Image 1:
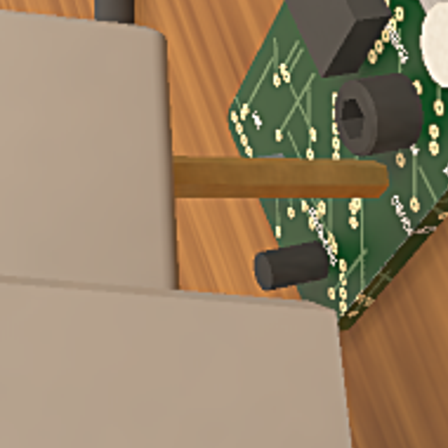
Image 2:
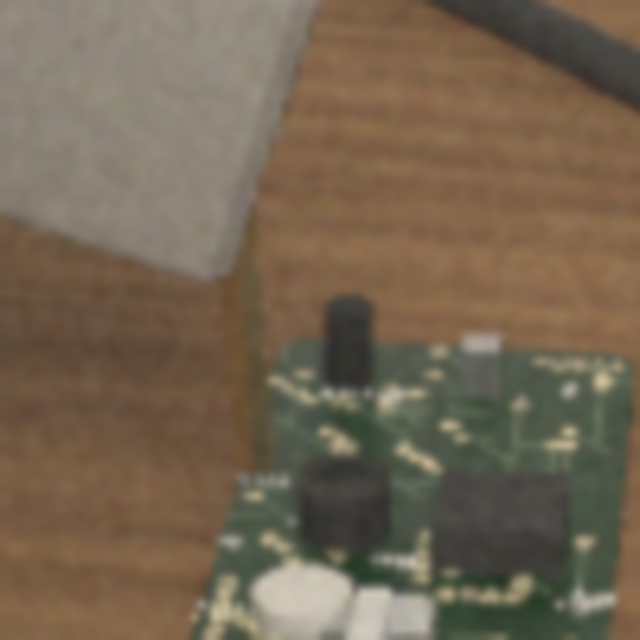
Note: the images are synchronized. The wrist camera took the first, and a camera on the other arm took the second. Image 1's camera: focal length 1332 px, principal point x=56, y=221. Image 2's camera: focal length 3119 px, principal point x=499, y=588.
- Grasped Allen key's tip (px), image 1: x=377, y=179
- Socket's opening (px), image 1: x=352, y=119
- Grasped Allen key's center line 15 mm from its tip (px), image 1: x=254, y=178
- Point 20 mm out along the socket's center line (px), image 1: x=163, y=151
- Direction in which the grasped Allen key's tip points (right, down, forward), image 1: [0.85, -0.01, 0.53]
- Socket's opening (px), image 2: x=343, y=472
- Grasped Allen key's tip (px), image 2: x=255, y=462
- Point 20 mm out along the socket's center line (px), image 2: x=340, y=244
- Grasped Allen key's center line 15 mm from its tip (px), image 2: x=244, y=326
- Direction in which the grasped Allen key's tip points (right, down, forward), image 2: [0.00, 0.66, 0.75]
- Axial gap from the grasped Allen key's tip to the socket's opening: 0.6 mm
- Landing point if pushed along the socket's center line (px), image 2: x=255, y=469
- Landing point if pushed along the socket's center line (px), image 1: x=382, y=178

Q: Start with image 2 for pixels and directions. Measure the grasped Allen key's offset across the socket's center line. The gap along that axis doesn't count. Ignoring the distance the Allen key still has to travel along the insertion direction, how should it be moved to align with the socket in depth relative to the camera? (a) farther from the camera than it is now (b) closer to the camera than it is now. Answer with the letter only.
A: b

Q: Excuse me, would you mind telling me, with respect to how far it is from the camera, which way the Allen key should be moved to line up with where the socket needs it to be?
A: Nearer the camera

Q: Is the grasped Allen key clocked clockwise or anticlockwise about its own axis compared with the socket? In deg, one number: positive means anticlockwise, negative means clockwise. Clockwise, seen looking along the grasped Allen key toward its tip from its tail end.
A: -22

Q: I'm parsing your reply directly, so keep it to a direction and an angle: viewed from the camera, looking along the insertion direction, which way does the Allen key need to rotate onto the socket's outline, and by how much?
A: counterclockwise 22°

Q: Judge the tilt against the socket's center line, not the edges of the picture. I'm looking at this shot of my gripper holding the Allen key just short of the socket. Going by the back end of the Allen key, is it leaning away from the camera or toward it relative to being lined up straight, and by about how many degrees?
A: Toward the camera, 17°

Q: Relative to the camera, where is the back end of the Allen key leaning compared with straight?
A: Toward the camera

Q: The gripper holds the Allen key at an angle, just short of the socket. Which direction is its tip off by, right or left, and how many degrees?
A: Right, 2 degrees

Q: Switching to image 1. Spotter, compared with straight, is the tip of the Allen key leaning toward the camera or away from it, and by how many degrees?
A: Away from the camera, 15°
